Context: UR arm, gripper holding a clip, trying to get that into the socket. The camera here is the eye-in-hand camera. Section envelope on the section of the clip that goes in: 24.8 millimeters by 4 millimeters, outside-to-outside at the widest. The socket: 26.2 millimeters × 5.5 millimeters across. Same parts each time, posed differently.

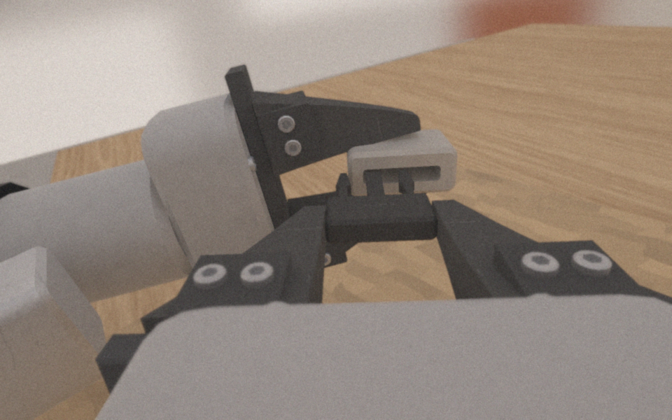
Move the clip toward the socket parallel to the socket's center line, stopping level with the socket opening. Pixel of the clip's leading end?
(372, 175)

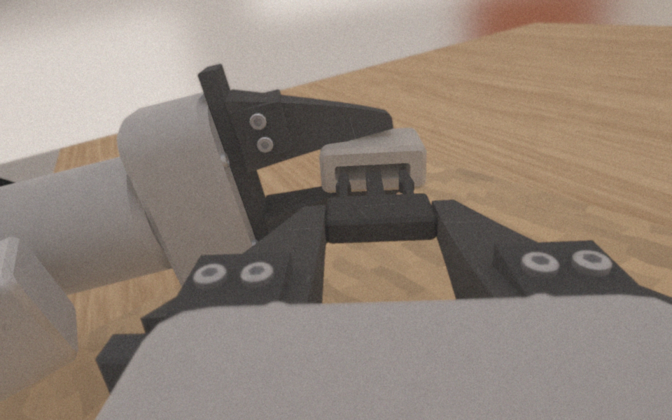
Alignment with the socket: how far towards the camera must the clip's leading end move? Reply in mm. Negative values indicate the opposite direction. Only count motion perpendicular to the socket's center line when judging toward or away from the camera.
0.0
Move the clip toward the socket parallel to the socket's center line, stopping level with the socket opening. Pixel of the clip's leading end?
(372, 172)

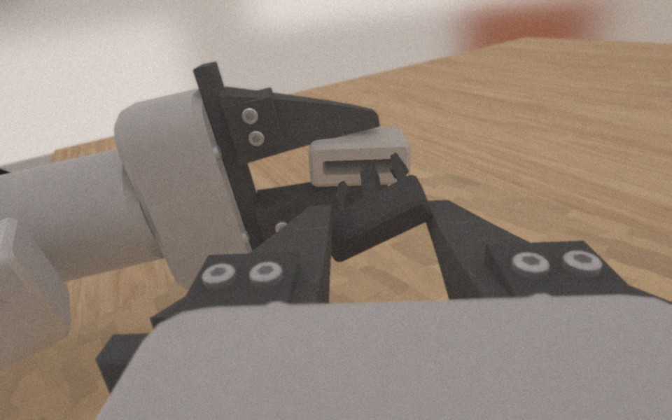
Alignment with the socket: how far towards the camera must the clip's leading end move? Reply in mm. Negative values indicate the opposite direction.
-1.4
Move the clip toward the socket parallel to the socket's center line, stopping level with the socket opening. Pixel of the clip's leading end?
(367, 162)

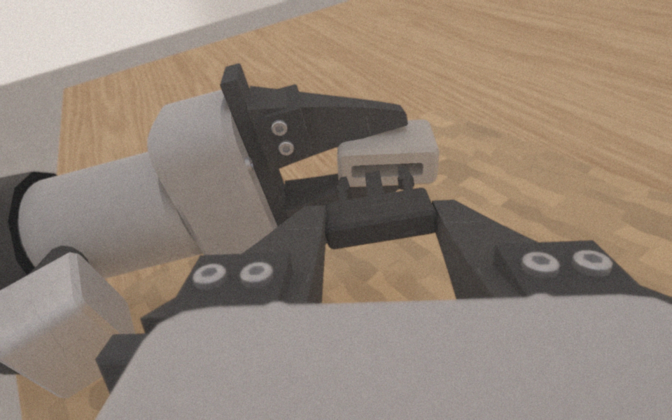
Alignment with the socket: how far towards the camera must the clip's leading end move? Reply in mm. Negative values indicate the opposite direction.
-5.9
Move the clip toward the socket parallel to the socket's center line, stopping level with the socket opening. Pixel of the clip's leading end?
(371, 158)

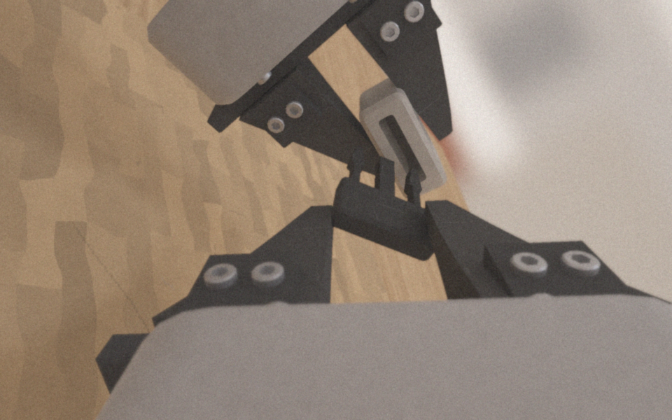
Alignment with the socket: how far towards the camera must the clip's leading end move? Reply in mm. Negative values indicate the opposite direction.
+2.3
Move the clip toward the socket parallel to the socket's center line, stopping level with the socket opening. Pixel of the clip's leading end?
(384, 160)

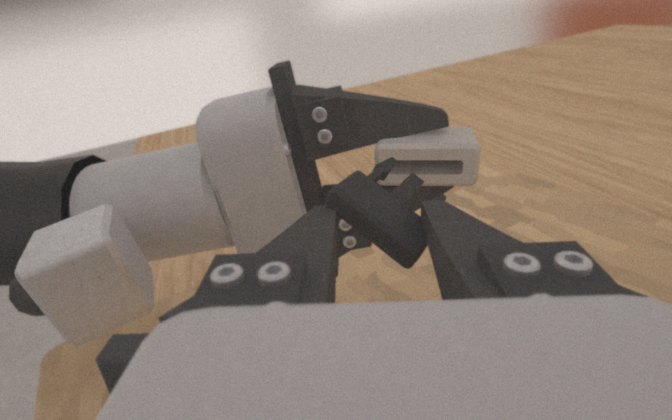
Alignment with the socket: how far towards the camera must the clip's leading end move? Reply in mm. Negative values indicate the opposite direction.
-0.8
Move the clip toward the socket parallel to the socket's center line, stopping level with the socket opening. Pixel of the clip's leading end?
(415, 165)

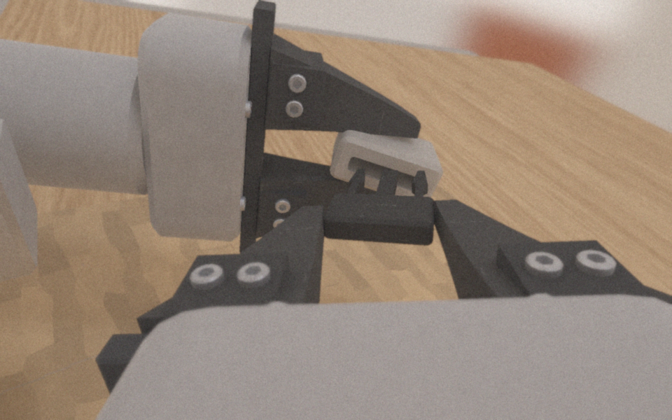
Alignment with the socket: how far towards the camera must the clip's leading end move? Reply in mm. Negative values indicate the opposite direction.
-0.6
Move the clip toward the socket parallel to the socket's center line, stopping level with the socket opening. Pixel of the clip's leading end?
(390, 172)

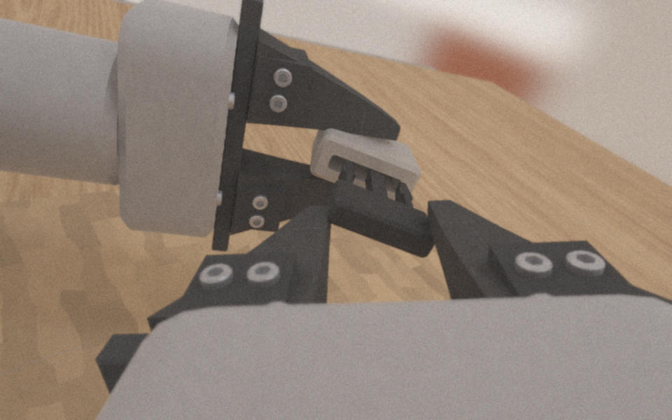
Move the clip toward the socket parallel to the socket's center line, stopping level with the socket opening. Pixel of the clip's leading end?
(373, 173)
